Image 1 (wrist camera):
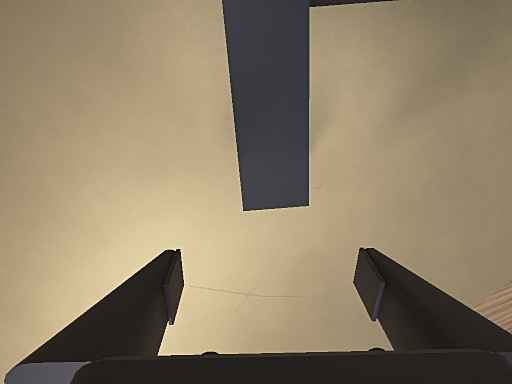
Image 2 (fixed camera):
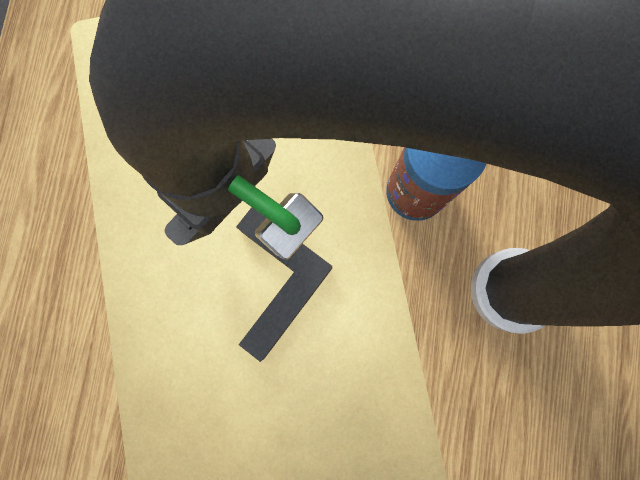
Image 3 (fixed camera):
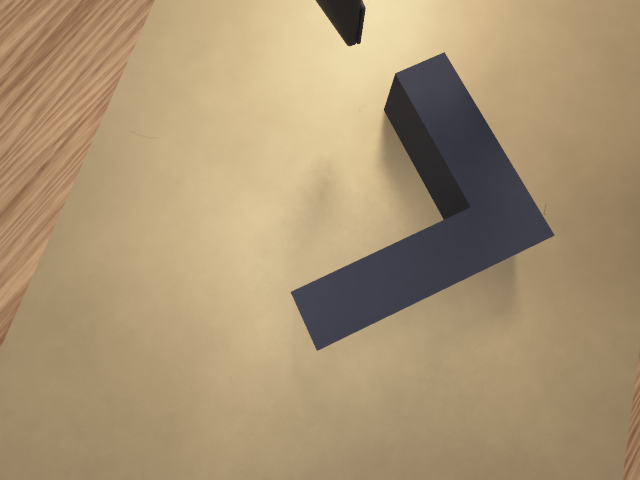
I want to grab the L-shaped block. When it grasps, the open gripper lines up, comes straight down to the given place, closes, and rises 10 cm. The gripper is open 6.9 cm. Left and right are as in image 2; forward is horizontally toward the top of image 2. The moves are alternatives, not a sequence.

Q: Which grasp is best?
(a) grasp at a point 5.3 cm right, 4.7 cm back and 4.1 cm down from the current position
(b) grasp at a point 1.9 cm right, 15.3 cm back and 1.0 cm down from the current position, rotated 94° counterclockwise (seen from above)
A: (a)
